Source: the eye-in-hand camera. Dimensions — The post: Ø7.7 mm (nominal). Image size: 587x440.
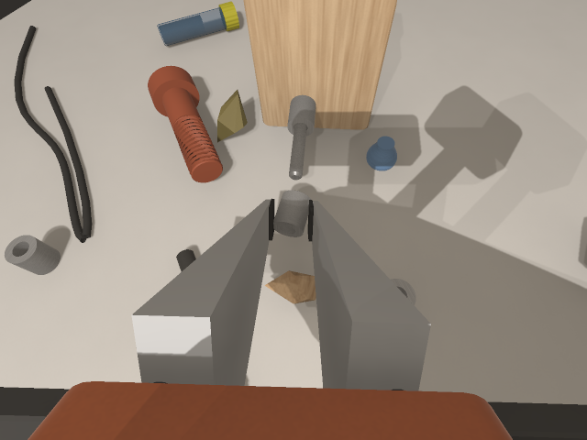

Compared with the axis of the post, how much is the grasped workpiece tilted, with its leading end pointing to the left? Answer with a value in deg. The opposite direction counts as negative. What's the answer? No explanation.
-10

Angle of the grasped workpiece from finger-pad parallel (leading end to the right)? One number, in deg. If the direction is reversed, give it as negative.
13

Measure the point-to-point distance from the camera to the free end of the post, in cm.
18.4 cm

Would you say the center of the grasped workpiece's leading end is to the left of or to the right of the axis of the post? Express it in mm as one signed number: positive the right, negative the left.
2.2

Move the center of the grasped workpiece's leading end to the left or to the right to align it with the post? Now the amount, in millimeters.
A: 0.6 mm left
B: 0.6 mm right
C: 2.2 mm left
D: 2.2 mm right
C

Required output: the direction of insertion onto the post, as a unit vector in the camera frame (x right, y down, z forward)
[0.09, -0.88, 0.46]

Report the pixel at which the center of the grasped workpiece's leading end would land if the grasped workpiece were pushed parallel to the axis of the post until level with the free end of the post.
(299, 177)

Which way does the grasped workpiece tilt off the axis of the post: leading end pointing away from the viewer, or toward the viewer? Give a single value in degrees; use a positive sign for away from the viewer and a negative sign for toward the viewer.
-1

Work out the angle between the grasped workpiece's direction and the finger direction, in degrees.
46°

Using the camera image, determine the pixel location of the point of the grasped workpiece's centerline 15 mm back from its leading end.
(289, 222)

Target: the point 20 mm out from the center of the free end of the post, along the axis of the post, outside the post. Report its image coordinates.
(291, 208)

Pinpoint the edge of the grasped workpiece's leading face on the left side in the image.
(282, 194)

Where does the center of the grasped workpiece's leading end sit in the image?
(297, 198)

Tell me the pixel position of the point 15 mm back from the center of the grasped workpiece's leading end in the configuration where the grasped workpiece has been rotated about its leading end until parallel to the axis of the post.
(294, 223)

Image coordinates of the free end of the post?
(295, 177)
